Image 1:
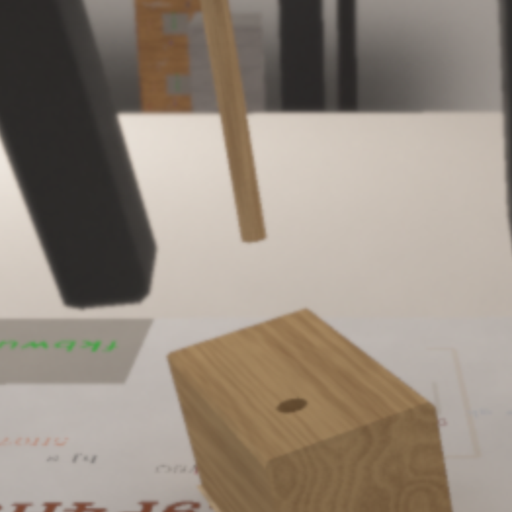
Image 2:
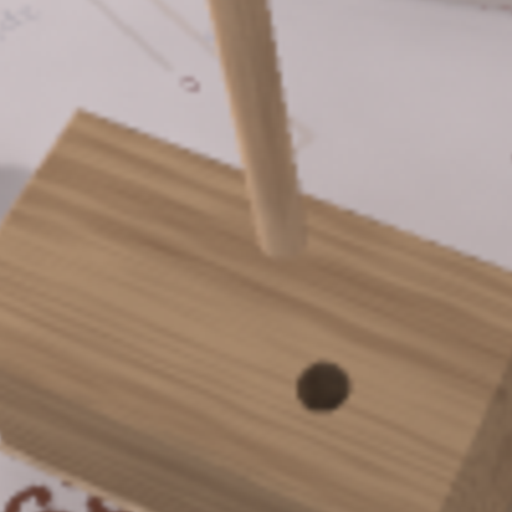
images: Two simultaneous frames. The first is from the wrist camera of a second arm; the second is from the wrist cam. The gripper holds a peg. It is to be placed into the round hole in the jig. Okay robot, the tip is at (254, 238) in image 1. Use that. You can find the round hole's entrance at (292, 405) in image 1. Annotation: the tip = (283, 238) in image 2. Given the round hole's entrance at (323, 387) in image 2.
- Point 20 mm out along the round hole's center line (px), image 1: (273, 321)
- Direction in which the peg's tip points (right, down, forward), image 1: [0.10, 0.88, 0.46]
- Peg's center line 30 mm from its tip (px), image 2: (249, 63)
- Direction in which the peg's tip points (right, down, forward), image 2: [0.08, 0.59, 0.81]
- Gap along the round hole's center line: 38 mm
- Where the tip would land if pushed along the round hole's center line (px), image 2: (323, 388)
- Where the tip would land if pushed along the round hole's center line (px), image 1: (291, 405)
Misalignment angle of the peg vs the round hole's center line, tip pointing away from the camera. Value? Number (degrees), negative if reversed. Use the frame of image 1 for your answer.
-1
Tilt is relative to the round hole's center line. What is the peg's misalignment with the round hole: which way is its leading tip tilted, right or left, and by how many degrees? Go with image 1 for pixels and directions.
Left, 3 degrees
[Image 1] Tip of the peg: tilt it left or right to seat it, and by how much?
Right by 3°
